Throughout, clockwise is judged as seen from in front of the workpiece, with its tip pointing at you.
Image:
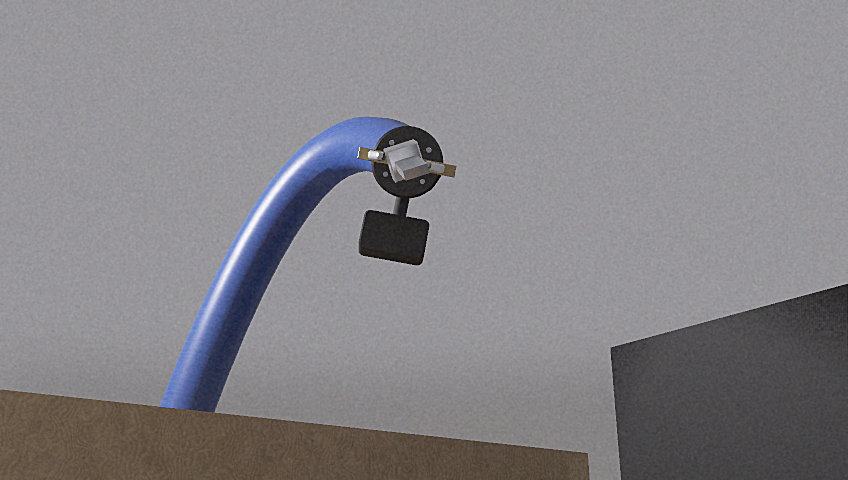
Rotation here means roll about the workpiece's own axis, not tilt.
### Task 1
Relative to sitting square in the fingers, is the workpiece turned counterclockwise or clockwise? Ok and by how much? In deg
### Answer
28 degrees counterclockwise
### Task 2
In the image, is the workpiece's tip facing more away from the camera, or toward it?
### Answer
Toward
